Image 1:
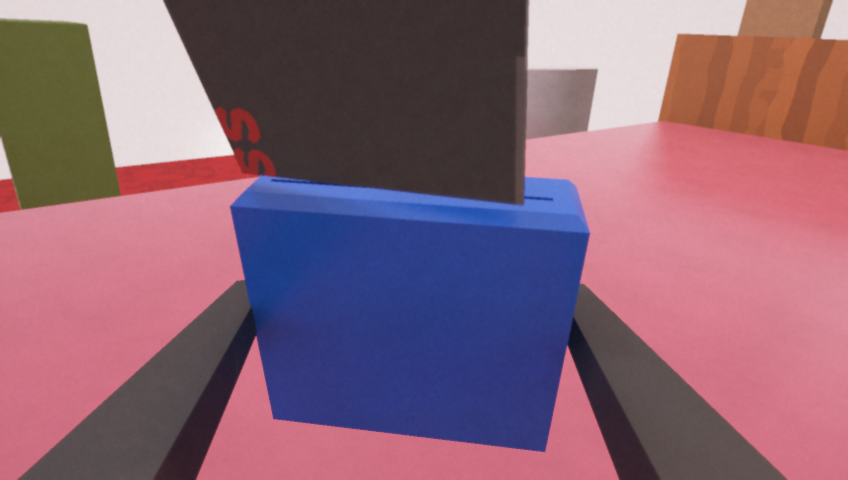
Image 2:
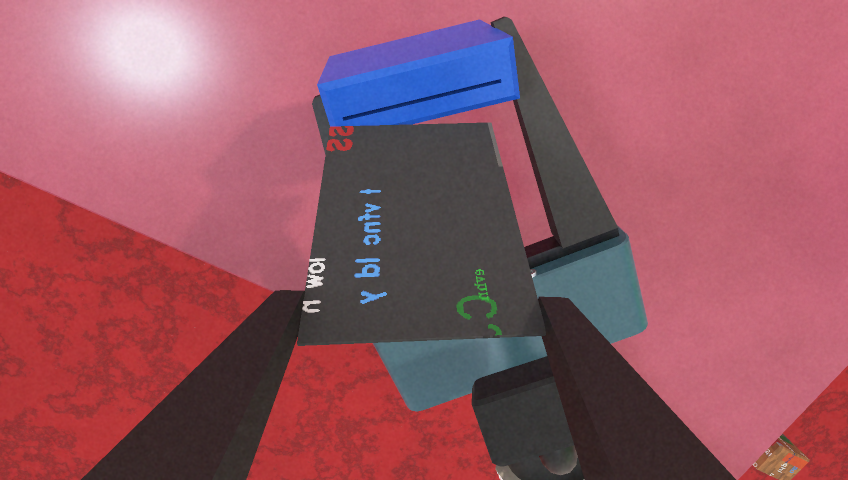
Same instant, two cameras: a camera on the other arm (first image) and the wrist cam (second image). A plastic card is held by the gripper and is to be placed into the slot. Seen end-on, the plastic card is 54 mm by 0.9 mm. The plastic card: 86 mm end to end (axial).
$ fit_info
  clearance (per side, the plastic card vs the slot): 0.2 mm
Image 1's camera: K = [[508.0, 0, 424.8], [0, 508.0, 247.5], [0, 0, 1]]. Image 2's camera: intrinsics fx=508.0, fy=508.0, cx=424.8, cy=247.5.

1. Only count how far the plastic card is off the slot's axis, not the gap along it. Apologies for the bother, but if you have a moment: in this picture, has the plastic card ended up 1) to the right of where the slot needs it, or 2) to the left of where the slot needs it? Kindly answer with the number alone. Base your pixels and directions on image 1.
2
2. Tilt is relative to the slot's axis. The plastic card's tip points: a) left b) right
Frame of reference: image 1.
b
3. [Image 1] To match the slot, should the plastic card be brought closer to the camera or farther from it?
Farther
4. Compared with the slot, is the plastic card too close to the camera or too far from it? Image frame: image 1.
Too close
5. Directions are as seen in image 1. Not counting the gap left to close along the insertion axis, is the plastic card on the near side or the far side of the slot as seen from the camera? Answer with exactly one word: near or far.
near
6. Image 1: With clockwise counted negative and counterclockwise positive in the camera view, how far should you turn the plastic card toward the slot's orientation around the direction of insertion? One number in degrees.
+11.1°
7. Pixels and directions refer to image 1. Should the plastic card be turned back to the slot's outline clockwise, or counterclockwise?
counterclockwise
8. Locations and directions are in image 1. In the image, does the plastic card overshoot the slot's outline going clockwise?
Yes.
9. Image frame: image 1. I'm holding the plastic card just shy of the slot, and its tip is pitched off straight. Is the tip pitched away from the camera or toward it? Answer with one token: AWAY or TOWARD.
AWAY
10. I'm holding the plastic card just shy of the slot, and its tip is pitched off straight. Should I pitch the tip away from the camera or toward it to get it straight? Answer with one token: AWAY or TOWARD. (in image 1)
TOWARD
